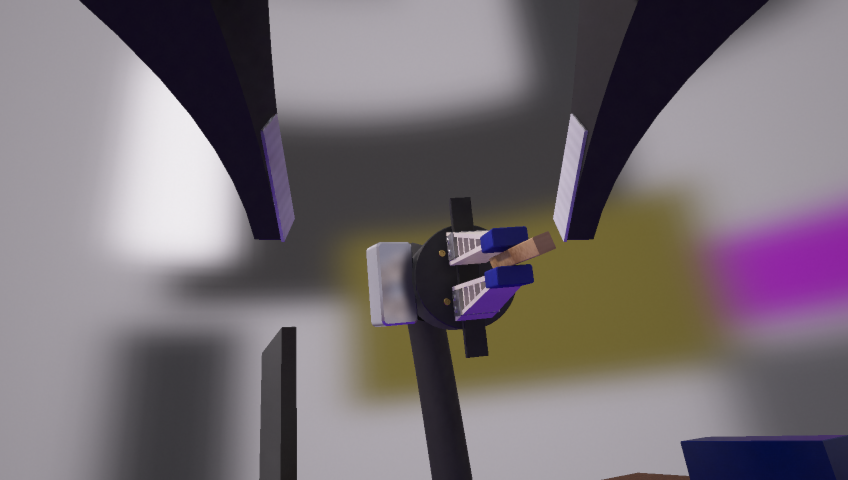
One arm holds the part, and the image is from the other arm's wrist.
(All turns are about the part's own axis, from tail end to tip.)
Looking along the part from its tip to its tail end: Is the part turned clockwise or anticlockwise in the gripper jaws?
anticlockwise
